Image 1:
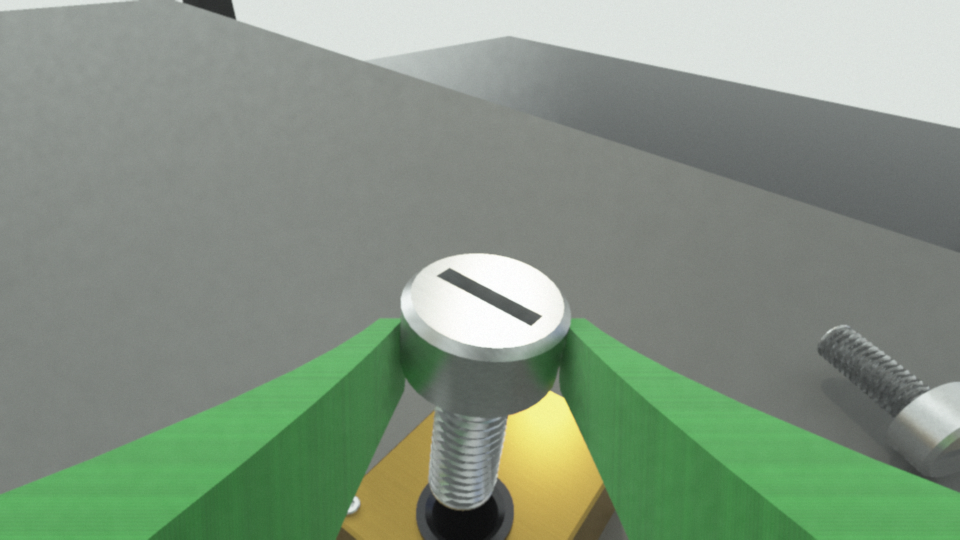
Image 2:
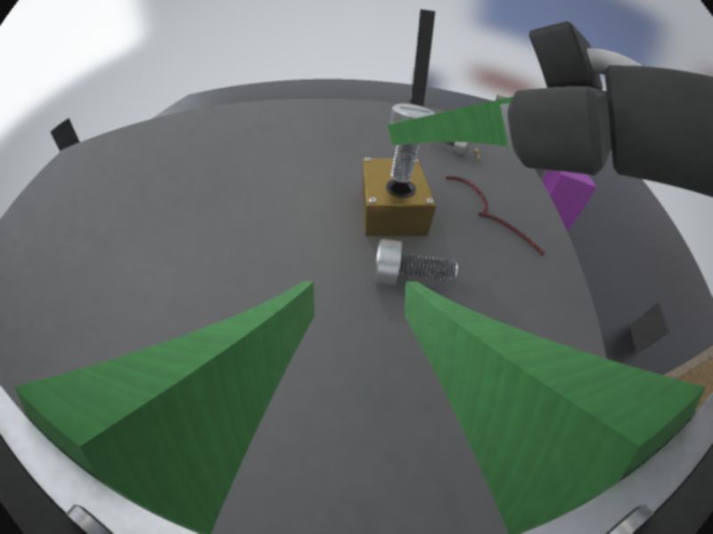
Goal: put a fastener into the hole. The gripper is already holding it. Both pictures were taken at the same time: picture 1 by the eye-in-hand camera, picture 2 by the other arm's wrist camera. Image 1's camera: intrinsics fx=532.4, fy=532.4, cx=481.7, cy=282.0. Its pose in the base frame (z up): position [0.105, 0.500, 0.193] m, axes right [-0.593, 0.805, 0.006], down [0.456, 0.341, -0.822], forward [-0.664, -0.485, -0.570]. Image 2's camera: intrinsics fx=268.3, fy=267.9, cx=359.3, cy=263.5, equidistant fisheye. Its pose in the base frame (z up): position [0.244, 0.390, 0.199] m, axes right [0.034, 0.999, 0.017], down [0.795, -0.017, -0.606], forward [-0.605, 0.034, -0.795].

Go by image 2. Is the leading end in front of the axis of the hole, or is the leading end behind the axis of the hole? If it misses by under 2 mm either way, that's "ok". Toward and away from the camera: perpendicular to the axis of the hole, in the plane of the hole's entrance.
ok

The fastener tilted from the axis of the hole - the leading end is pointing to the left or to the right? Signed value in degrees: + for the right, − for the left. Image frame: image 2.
-4

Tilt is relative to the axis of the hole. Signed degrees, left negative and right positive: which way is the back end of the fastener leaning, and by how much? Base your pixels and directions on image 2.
+4°

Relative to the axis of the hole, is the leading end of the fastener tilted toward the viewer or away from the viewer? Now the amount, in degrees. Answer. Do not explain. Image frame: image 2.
4° toward

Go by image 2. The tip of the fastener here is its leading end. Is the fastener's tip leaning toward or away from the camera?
It's leaning toward the camera.

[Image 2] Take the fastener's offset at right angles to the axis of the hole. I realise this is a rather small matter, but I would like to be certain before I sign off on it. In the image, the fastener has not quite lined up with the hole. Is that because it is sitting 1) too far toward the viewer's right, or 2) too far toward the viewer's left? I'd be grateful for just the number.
2
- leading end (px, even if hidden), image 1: [461, 481]
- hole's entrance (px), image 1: [465, 508]
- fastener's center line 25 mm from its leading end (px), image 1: [469, 425]
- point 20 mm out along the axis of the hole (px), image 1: [464, 467]
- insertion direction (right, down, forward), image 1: [-0.01, 0.82, 0.57]
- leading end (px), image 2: [400, 177]
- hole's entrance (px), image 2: [401, 187]
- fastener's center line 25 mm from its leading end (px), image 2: [405, 154]
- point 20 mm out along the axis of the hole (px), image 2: [403, 170]
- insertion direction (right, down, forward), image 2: [-0.02, 0.61, 0.80]
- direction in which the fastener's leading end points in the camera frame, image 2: [-0.10, 0.65, 0.76]
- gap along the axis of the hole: 11 mm
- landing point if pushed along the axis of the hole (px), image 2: [399, 186]
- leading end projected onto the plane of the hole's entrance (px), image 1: [462, 503]
